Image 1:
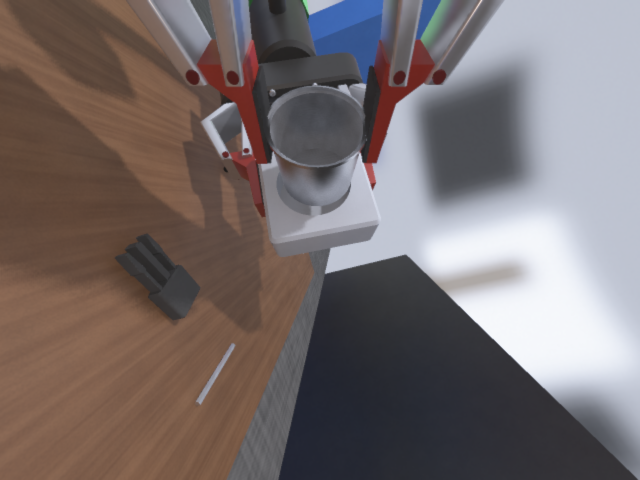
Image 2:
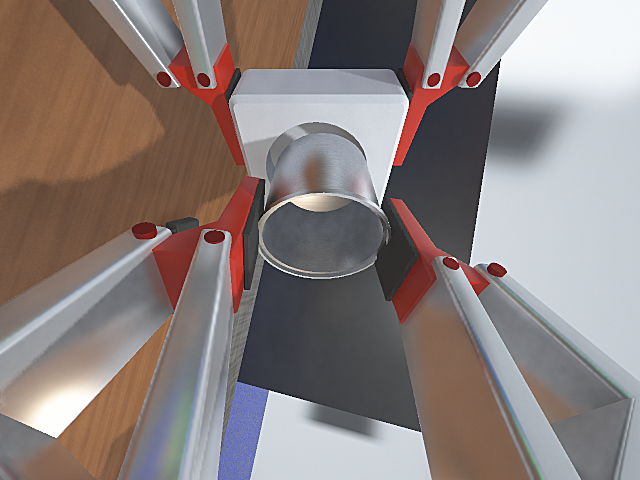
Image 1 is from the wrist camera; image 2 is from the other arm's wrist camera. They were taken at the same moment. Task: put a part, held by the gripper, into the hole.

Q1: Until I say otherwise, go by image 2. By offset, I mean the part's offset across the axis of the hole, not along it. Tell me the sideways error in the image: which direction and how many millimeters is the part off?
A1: Right, 2.3 mm
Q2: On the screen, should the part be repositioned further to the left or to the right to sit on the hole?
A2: It should be repositioned further to the left.
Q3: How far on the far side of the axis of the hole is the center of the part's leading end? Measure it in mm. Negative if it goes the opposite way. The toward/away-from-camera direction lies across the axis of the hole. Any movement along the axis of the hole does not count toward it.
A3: -0.7
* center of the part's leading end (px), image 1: [316, 176]
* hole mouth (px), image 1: [313, 182]
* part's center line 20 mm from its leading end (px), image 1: [316, 153]
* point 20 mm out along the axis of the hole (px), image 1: [312, 161]
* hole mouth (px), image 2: [316, 173]
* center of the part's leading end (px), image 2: [321, 178]
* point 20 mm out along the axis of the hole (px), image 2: [316, 201]
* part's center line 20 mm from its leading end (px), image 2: [321, 207]
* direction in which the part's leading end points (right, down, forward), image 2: [-0.01, -0.81, 0.59]
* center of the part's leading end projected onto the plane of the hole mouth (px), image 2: [321, 172]
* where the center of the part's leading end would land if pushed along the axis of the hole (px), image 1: [317, 180]
